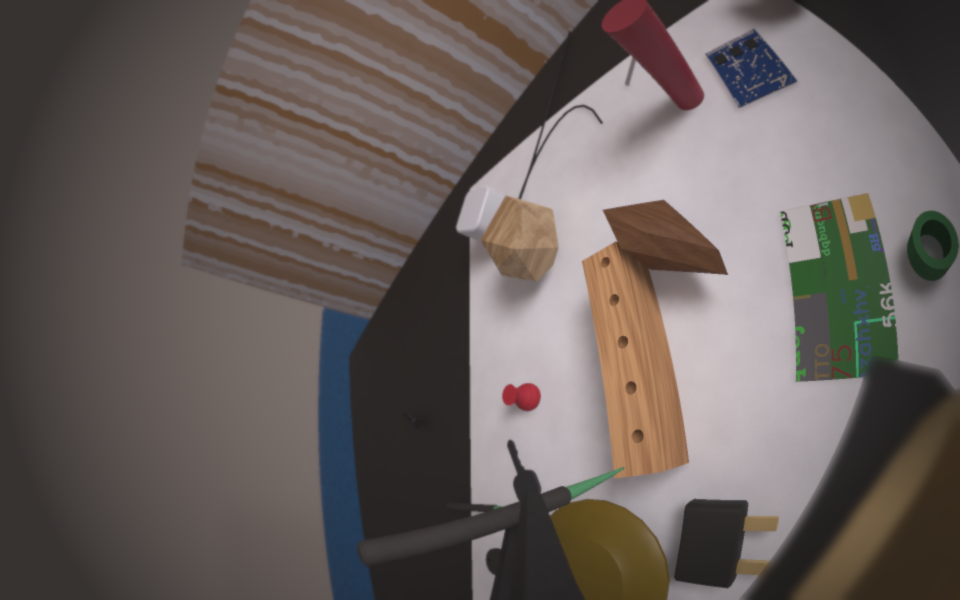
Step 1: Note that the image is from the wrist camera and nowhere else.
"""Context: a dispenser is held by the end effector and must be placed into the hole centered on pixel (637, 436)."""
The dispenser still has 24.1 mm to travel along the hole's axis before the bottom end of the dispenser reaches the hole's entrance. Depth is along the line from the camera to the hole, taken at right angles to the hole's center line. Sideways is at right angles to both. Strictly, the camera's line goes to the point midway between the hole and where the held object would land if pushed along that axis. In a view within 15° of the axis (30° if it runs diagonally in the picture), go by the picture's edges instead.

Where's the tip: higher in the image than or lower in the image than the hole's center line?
Lower
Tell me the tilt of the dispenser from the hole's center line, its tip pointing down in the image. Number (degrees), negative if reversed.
-10
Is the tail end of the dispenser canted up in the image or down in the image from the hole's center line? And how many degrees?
Down, 10°
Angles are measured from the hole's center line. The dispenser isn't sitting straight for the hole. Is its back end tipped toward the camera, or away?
Away
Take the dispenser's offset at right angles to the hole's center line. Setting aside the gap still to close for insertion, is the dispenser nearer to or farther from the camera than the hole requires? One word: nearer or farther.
nearer
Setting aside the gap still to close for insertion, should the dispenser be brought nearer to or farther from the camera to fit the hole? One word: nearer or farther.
farther
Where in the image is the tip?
[623, 468]
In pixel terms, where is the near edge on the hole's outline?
[643, 435]
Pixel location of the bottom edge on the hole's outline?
[638, 443]
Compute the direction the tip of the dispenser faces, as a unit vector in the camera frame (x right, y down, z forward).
[0.83, 0.06, 0.55]
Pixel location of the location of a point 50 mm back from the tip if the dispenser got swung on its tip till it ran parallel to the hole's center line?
[533, 482]
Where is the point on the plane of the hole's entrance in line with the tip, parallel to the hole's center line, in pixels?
[650, 462]
